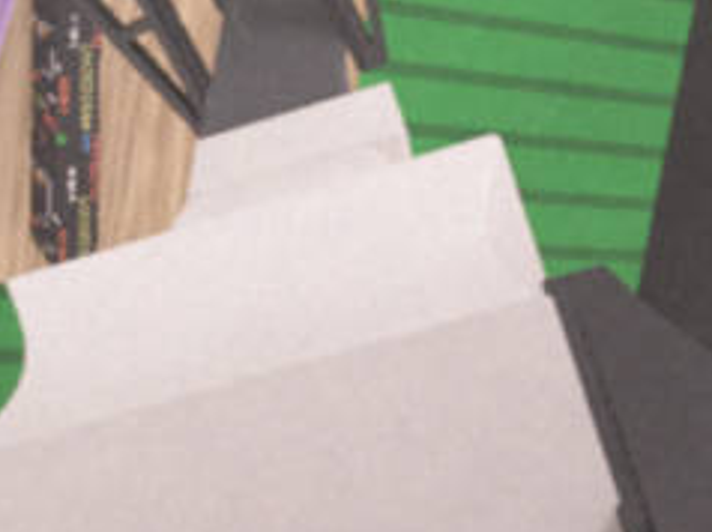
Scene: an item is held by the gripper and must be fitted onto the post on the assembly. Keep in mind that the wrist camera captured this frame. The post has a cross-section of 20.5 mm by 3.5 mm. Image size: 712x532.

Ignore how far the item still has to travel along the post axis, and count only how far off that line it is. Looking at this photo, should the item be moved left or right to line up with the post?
It should be moved left.

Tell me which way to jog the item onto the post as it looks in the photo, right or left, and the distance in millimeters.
Left, 3.4 millimeters

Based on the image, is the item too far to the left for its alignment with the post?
No

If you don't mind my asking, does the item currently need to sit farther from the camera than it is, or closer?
farther
